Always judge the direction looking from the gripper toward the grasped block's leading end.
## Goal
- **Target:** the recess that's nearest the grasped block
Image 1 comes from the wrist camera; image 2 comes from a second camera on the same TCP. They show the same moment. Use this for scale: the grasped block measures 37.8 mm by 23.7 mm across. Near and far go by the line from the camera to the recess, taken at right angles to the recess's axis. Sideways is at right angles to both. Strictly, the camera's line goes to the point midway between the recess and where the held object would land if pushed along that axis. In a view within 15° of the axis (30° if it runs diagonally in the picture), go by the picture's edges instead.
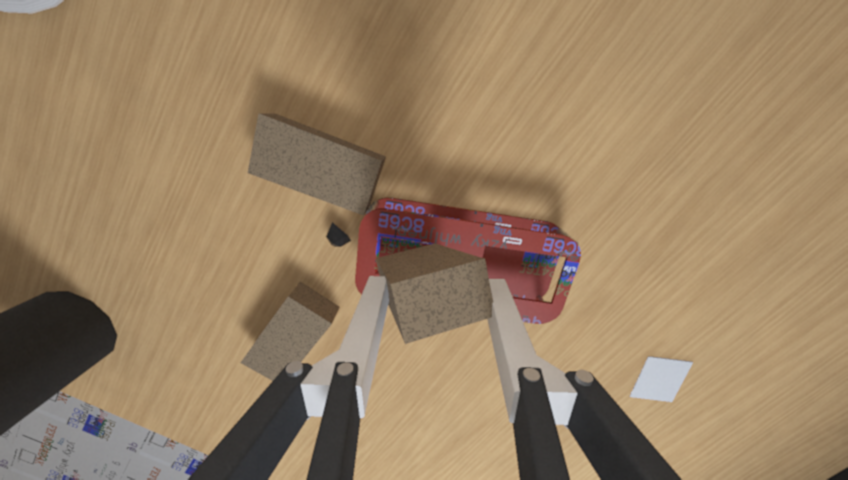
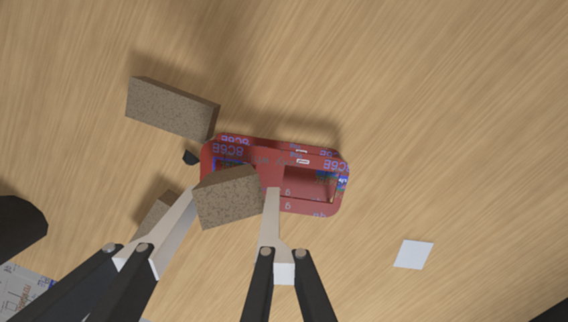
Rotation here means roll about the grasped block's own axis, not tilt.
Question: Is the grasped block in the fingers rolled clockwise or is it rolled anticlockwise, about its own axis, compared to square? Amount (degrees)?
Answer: 14° anticlockwise
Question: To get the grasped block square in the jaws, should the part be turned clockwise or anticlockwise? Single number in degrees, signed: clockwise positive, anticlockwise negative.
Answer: 14
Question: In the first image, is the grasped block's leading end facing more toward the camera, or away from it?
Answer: Away
